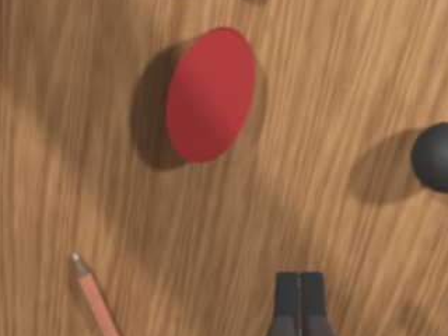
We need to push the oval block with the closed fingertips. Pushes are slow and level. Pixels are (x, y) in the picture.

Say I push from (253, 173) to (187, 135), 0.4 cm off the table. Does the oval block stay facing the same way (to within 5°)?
No
